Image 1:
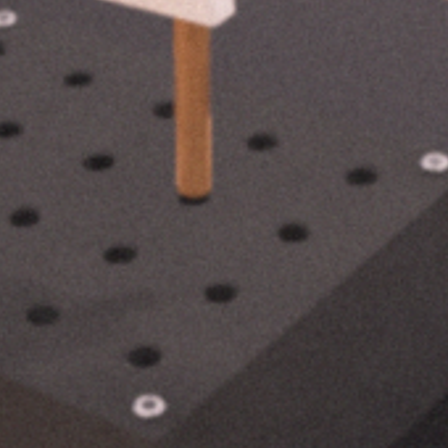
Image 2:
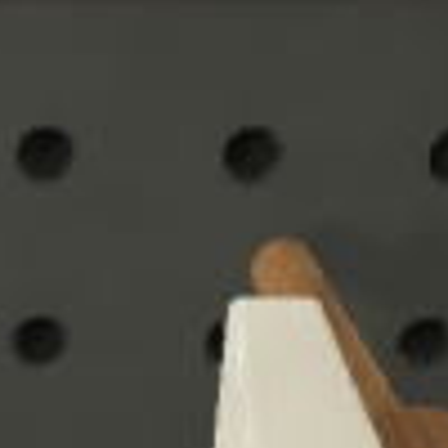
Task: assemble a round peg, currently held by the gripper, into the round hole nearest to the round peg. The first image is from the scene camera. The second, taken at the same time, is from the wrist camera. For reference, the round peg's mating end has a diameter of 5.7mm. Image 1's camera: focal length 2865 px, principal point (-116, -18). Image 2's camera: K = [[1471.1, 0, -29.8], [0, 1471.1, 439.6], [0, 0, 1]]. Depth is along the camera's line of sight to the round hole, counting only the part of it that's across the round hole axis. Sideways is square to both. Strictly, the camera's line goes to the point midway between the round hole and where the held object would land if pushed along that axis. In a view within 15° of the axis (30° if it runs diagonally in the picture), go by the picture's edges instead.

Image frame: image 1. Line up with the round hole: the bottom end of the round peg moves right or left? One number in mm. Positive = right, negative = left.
3.3
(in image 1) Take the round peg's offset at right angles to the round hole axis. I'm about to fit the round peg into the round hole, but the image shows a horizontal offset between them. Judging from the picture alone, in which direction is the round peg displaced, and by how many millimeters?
Left, 3.3 mm.
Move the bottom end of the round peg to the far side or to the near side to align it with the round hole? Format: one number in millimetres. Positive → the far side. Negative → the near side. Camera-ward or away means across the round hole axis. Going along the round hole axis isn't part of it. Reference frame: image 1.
-2.8
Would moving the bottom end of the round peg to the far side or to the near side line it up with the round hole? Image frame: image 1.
near side
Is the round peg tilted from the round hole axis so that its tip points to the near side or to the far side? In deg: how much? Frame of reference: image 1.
1° to the far side
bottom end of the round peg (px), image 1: (194, 187)
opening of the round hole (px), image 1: (220, 291)
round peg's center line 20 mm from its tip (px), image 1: (192, 86)
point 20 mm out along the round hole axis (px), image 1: (214, 193)
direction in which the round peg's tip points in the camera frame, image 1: [0.07, 0.87, 0.50]
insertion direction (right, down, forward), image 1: [0.10, 0.87, 0.48]
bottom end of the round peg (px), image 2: (281, 268)
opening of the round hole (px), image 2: (252, 156)
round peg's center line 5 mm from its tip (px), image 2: (292, 287)
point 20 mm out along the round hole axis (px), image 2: (290, 226)
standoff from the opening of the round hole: 19.5 mm
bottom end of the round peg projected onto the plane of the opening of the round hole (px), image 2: (246, 196)
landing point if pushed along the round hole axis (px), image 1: (200, 282)
